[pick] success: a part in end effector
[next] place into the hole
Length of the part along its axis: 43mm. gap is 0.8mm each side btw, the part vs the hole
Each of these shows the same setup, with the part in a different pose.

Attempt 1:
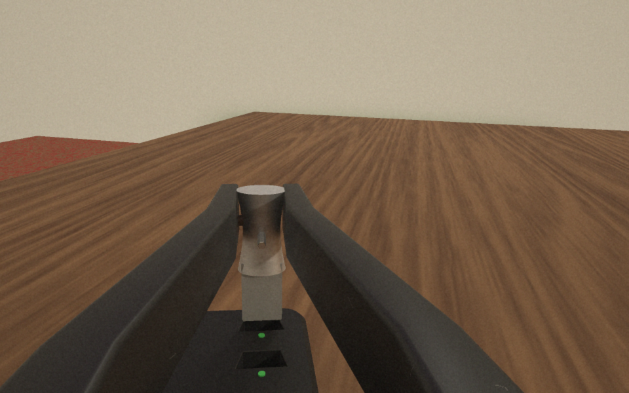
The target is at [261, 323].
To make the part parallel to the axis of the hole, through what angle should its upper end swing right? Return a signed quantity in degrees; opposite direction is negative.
-0.1
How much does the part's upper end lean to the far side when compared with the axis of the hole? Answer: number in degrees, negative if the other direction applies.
0.1
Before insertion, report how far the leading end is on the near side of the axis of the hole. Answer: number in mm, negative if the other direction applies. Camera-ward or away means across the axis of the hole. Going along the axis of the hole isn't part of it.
-0.4

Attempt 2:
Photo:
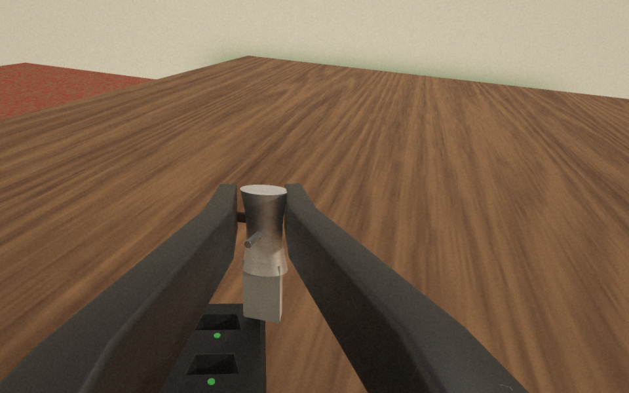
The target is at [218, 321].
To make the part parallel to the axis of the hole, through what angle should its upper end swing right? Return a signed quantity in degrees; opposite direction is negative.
2.1
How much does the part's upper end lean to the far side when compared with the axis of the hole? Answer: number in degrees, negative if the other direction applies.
7.6
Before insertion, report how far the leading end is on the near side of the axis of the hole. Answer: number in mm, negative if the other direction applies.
-0.2

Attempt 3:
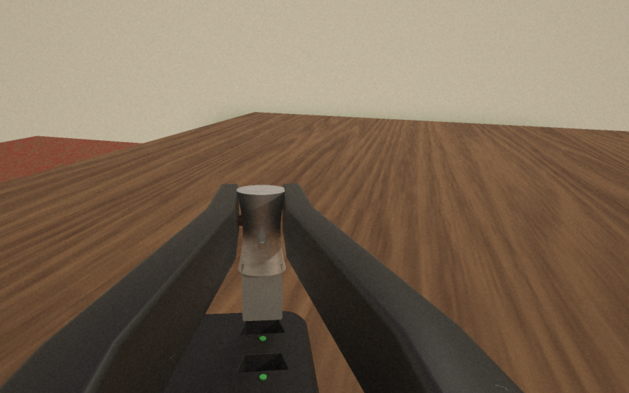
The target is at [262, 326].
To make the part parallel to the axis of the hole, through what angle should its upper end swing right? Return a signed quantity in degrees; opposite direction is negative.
0.0
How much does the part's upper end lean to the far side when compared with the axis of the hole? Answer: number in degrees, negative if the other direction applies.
0.0
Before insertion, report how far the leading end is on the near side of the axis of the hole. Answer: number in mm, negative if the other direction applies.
0.0

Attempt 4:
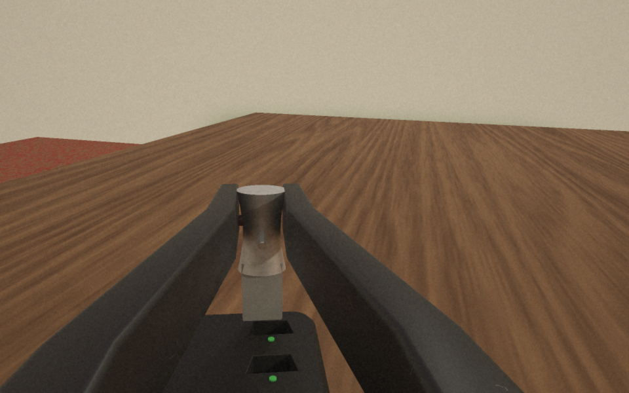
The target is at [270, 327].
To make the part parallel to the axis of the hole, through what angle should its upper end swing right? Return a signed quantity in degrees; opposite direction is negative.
0.0
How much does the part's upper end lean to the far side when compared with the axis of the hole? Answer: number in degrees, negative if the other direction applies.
-0.1
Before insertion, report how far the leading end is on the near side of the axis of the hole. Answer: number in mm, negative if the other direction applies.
-2.5

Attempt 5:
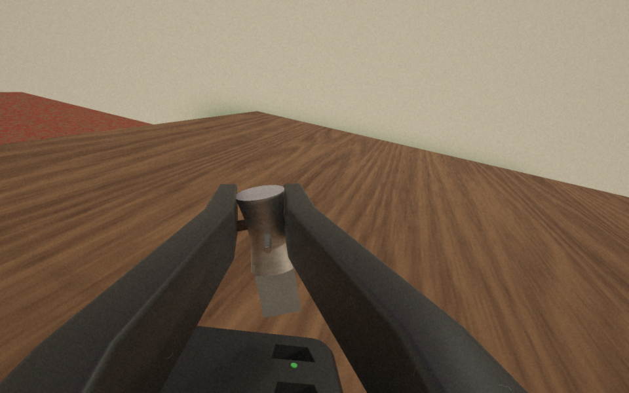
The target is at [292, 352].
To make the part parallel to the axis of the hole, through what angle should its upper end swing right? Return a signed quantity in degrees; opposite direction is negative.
18.3
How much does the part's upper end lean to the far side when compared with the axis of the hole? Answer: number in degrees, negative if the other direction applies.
-8.9
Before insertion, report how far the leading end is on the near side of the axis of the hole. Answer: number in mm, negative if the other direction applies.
-7.2

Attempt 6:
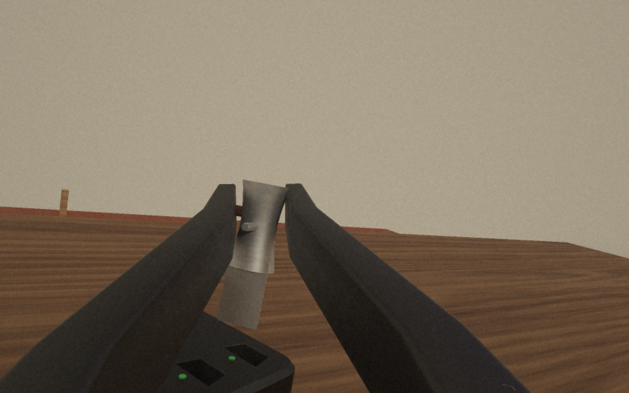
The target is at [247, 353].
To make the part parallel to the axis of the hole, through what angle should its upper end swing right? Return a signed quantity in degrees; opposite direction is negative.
-1.7
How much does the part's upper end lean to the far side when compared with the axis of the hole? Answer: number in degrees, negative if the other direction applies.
6.0
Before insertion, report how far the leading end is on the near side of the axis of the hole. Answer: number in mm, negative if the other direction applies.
4.0

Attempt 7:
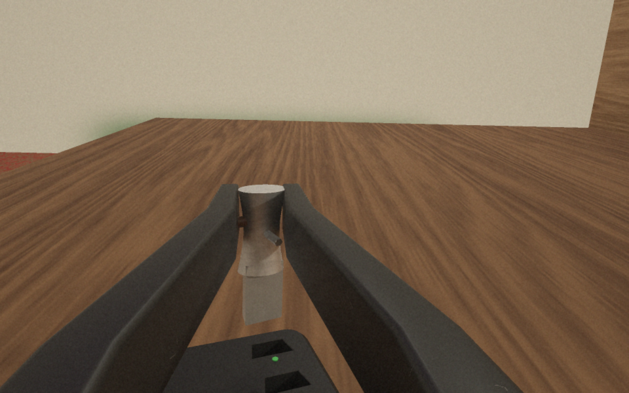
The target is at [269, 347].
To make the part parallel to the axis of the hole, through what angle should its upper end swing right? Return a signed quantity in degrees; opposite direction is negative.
-1.5
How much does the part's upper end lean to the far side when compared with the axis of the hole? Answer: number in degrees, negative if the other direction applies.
2.2
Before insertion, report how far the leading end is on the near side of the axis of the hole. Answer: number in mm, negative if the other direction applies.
6.1

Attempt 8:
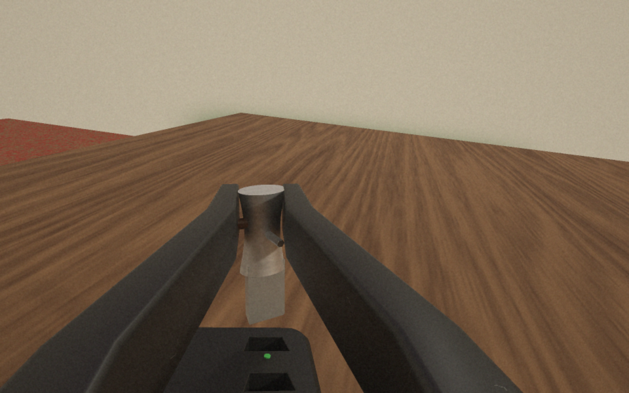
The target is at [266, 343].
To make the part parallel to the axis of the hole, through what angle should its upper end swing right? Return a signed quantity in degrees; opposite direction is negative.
4.4
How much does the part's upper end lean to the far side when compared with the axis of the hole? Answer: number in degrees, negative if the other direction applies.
-0.3
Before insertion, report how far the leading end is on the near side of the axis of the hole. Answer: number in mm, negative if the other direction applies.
-2.8
